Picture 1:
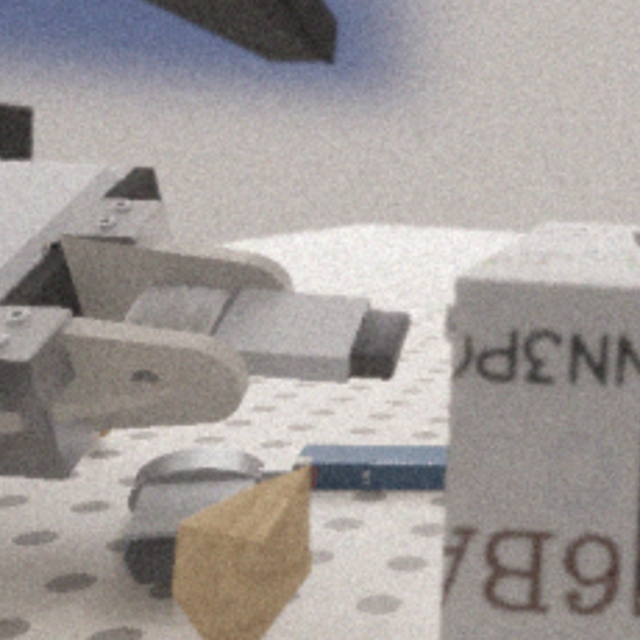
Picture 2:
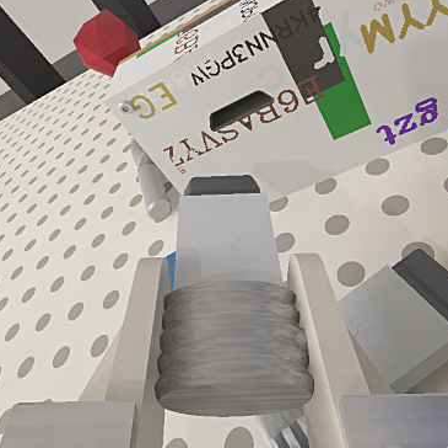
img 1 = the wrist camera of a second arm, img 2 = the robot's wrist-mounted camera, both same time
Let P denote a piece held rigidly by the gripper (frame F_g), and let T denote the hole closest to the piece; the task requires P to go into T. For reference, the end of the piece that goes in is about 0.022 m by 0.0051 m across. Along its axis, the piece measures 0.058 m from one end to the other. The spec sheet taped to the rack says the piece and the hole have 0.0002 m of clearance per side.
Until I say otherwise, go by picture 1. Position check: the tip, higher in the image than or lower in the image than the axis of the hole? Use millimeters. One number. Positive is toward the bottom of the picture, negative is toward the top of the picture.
1
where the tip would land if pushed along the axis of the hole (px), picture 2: (219, 126)
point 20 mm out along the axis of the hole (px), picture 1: (439, 341)
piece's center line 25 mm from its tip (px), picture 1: (291, 334)
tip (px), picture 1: (402, 342)
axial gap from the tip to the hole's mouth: 30 mm
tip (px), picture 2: (221, 182)
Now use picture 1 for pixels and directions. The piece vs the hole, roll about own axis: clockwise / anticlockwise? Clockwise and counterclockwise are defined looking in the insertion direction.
clockwise
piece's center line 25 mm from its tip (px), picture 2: (225, 248)
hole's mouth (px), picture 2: (238, 110)
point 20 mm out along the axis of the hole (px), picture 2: (243, 144)
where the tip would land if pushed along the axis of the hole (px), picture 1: (534, 349)
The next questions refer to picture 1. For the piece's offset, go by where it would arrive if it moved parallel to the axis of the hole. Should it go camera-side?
Yes.
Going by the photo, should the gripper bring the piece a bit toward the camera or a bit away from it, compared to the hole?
A bit toward the camera, 9 mm.
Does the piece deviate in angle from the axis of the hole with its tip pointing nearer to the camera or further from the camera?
further
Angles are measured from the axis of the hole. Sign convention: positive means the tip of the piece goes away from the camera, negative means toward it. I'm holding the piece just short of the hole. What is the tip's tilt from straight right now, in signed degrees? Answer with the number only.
2
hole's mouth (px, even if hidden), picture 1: (531, 346)
